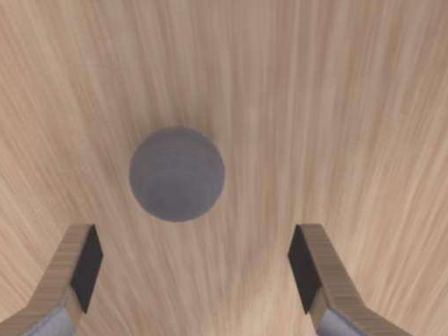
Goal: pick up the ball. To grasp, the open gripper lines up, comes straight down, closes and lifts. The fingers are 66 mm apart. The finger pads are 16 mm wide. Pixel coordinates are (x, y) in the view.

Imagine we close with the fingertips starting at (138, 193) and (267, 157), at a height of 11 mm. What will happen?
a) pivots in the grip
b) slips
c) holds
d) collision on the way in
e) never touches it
c
